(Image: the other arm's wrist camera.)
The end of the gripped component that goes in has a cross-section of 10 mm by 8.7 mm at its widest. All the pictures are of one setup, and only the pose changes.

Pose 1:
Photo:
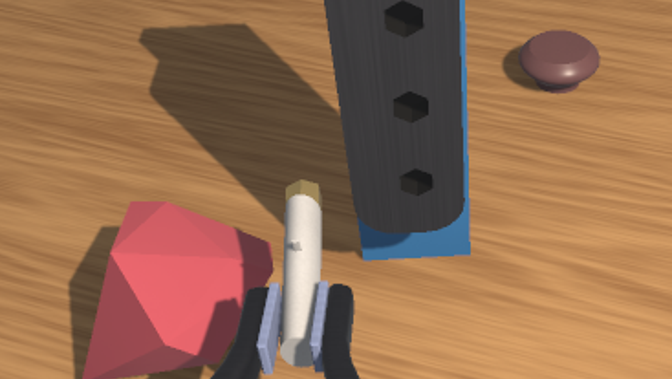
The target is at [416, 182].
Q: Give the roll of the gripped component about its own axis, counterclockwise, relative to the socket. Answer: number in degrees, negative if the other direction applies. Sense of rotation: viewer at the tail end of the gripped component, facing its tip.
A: 0
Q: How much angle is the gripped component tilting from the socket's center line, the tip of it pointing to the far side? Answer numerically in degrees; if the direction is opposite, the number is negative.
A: -8
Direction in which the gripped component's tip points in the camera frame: [-0.09, -0.78, 0.62]

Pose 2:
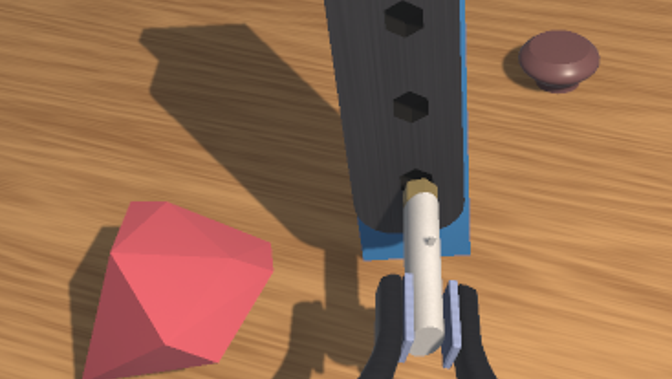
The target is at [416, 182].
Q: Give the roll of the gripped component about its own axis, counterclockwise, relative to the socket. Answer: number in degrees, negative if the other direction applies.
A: -18
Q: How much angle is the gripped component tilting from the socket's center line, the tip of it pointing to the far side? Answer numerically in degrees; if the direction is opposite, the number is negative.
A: -8
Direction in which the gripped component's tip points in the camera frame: [-0.05, -0.77, 0.63]

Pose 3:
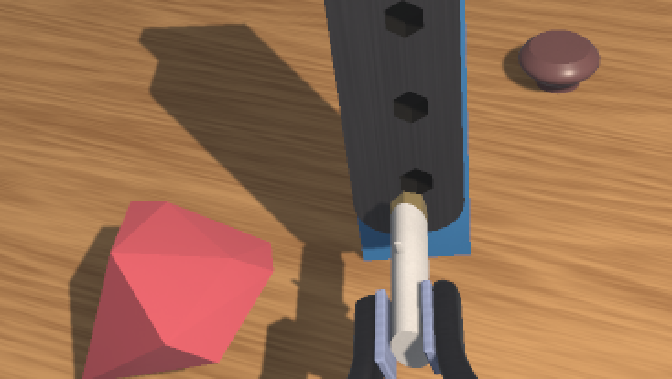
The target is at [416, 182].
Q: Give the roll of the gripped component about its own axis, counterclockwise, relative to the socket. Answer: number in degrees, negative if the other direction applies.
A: 13
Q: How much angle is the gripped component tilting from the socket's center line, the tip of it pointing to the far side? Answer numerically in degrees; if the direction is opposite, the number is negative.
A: 0
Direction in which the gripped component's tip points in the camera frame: [-0.05, -0.68, 0.73]

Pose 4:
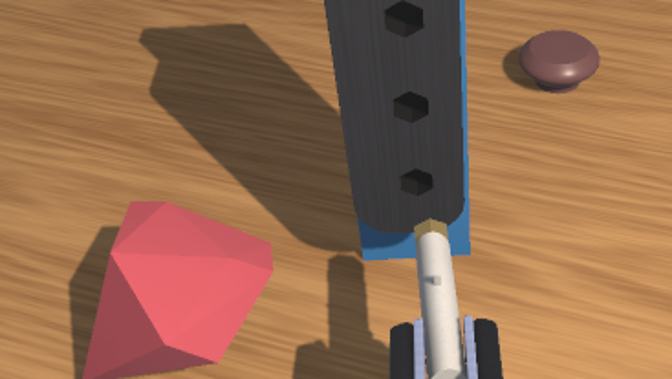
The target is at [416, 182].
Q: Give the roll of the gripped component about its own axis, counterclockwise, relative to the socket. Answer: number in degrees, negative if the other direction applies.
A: 0
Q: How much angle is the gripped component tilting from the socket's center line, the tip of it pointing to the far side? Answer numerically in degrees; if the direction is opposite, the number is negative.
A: -2
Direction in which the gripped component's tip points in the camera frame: [-0.11, -0.70, 0.70]
